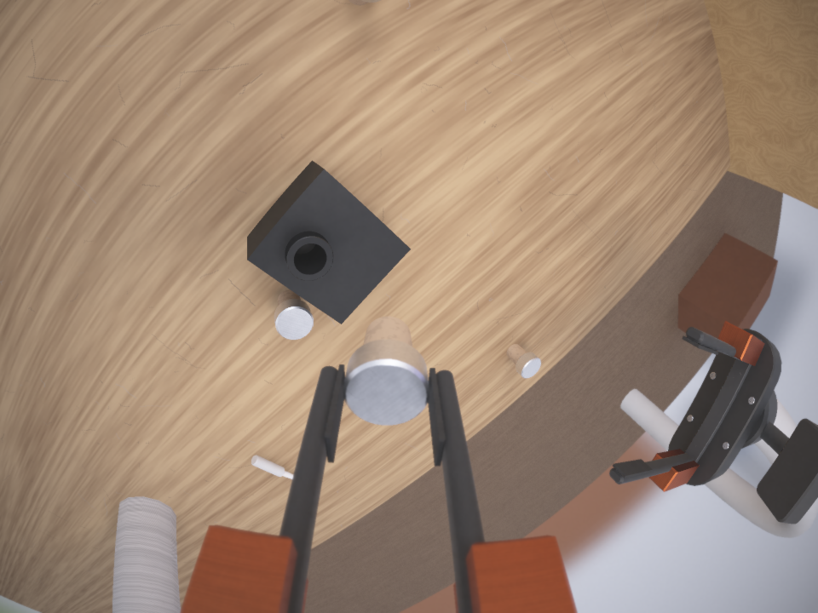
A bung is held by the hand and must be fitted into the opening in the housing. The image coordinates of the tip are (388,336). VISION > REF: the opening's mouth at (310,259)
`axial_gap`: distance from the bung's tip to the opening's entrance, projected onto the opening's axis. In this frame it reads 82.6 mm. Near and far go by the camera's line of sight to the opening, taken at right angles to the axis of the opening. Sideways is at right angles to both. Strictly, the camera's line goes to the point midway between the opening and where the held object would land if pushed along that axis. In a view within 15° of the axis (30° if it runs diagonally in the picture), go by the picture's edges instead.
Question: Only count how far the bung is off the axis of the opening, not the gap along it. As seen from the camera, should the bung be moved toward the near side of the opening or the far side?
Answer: near
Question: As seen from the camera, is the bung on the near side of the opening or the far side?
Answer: far
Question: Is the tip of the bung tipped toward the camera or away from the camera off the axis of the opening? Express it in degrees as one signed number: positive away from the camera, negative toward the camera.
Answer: 12
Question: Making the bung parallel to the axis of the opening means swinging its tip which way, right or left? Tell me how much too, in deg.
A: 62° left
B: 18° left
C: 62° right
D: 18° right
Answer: B
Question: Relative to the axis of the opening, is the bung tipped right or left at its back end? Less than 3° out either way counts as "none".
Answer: left
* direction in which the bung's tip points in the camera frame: [-0.01, -0.46, 0.89]
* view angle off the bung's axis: 31°
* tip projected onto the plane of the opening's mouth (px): (336,255)
